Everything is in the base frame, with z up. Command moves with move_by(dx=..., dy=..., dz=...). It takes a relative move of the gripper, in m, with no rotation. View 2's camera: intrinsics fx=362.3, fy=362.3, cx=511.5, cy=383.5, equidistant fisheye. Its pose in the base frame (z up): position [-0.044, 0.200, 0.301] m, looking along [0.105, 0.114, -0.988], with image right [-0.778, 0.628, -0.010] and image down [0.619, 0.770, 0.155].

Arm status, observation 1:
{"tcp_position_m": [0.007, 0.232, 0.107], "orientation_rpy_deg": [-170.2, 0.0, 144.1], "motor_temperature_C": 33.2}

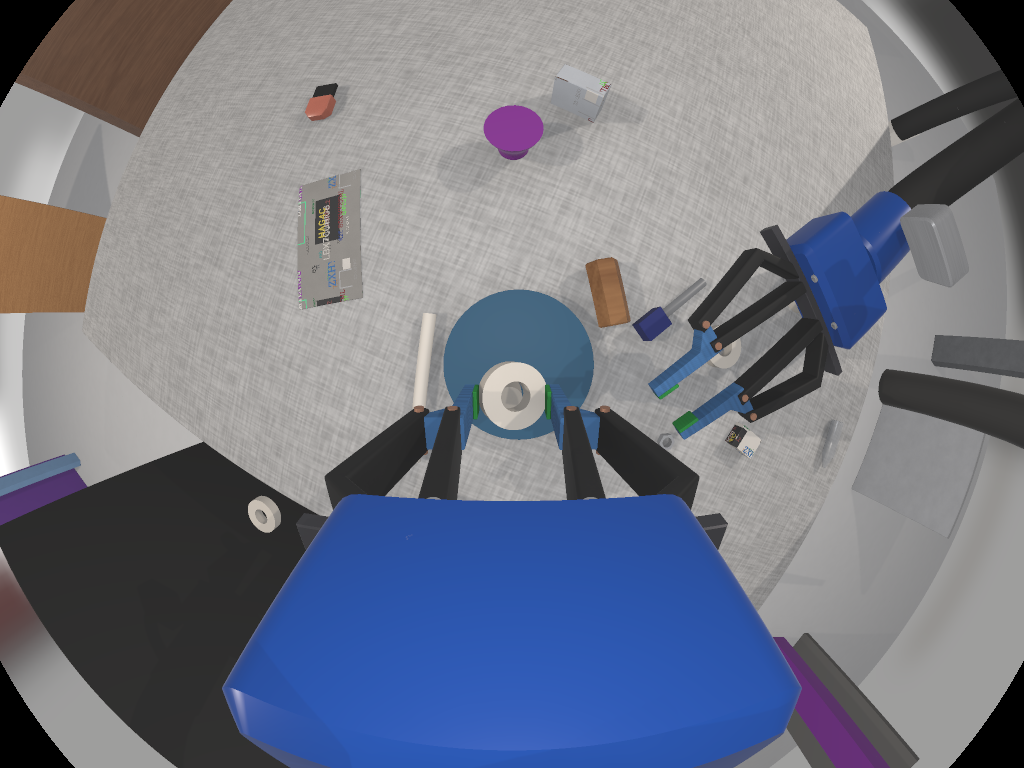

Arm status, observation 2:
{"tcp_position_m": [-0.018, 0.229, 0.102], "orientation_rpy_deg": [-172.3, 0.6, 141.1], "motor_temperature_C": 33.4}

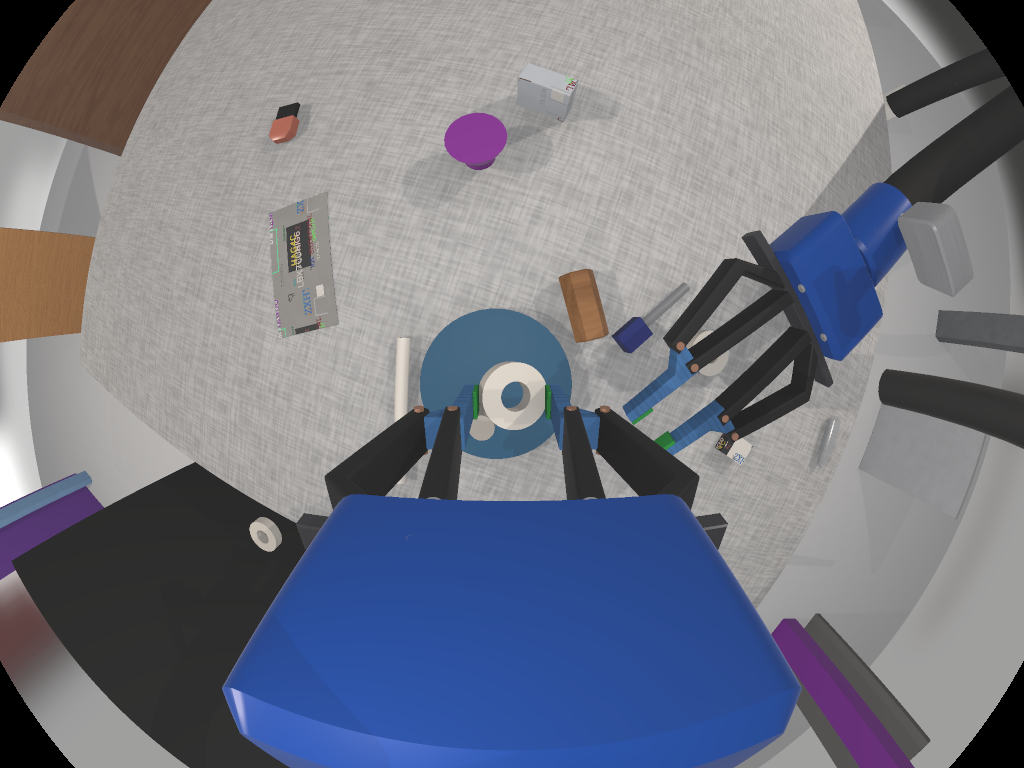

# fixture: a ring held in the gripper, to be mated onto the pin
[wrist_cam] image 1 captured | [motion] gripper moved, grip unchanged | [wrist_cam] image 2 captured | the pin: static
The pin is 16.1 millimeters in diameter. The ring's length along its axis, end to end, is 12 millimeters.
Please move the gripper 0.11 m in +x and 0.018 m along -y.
move_by(dx=0.110, dy=-0.018, dz=0.000)

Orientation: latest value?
[-172.3, 0.6, 141.1]

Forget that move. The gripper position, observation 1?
[0.007, 0.232, 0.107]
